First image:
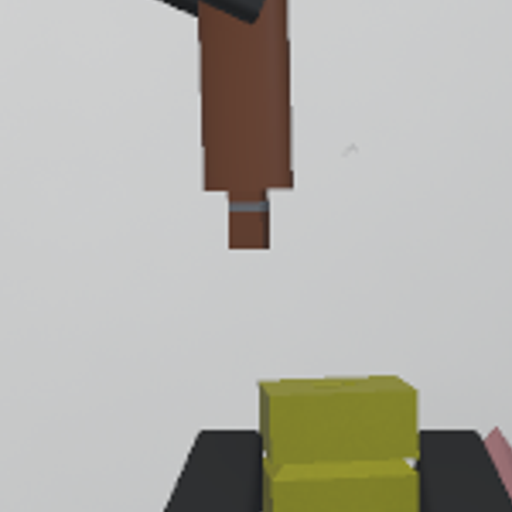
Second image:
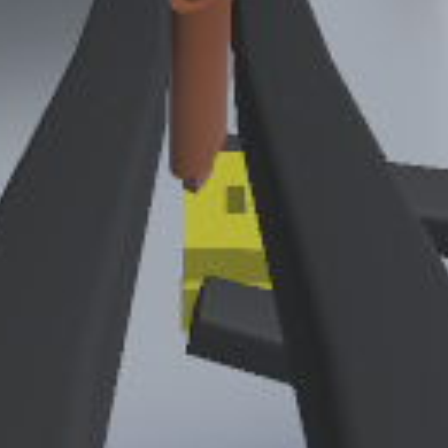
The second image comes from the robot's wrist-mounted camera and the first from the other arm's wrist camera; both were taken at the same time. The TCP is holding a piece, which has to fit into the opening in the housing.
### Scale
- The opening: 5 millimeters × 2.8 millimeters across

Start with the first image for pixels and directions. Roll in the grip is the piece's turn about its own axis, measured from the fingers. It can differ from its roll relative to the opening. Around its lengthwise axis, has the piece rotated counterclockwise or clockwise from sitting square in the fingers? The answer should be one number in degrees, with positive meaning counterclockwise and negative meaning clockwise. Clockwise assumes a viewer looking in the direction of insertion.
-29
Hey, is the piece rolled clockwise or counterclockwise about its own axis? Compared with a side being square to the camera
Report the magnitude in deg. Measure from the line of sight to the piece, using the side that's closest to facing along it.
Unclear from this view: probably between 42° clockwise and 2° counterclockwise. I'd look again from closer, or from another side.
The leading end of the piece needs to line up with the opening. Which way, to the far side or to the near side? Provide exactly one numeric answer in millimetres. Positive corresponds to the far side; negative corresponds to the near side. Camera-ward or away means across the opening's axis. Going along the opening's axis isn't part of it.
-4.7
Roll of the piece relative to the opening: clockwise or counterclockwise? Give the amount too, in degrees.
29° clockwise
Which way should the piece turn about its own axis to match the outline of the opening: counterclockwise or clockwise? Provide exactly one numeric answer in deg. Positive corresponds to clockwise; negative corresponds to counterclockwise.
-29
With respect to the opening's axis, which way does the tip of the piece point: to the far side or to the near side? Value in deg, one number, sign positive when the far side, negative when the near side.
0
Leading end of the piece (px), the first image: (249, 249)
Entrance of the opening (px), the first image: (335, 385)
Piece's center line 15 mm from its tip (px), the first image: (246, 127)
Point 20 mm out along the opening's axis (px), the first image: (331, 221)
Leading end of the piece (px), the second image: (197, 180)
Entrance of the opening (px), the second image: (234, 198)
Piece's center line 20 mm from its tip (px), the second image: (199, 84)
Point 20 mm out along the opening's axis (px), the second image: (238, 111)
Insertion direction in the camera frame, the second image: [-0.01, 0.74, 0.67]
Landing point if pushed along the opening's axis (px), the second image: (196, 252)
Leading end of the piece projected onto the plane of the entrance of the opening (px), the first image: (253, 382)
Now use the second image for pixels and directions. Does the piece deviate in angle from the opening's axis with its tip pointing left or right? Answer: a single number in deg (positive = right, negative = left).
0
